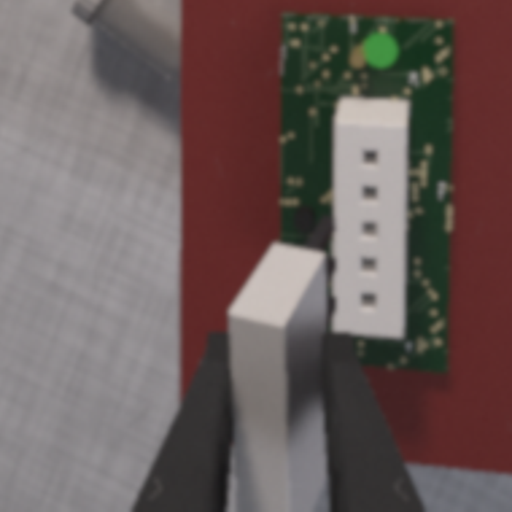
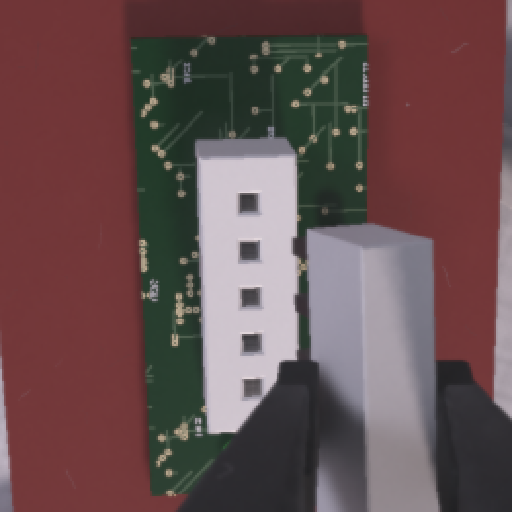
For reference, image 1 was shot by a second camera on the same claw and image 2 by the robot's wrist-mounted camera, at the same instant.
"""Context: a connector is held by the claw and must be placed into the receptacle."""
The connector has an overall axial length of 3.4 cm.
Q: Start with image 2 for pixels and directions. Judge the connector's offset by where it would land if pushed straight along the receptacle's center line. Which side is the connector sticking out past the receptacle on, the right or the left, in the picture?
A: right

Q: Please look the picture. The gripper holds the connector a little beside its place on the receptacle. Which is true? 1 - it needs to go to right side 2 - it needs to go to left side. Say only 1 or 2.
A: 2

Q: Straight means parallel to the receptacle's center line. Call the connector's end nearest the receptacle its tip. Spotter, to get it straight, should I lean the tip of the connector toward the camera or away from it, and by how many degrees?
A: Toward the camera, 3°

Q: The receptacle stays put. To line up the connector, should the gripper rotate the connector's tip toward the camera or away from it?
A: Rotate the tip 3° toward the camera.

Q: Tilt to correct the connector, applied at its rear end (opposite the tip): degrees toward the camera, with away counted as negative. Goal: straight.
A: -3°

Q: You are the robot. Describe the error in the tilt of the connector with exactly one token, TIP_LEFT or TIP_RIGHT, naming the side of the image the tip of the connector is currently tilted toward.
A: TIP_LEFT

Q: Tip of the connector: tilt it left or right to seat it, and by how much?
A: Right by 14°
